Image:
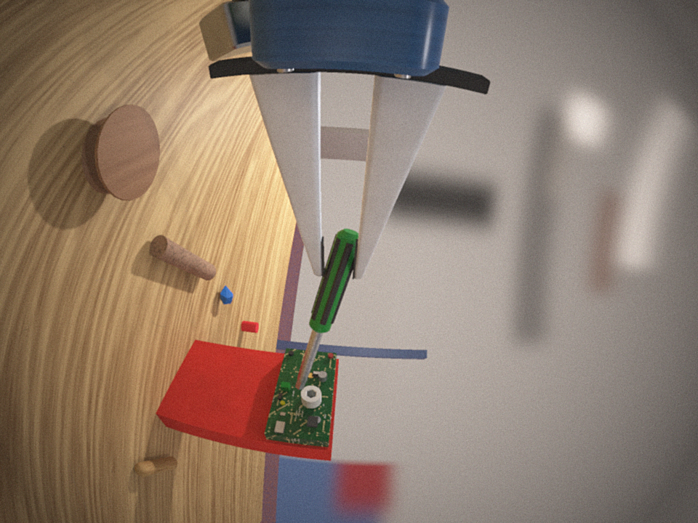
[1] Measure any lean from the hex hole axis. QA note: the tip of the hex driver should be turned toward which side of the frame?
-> Right
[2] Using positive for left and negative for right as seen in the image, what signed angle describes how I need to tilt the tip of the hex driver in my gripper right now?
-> -15.3°
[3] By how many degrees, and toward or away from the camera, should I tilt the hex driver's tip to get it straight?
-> 5.9 degrees, away from the camera.
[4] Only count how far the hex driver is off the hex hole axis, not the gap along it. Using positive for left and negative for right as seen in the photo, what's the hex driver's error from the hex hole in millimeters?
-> +9 mm
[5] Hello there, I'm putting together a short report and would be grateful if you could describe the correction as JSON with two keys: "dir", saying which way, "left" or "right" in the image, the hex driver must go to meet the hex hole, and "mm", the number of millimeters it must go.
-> {"dir": "right", "mm": 9}
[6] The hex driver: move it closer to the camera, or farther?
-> Closer
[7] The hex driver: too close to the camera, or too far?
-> Too far
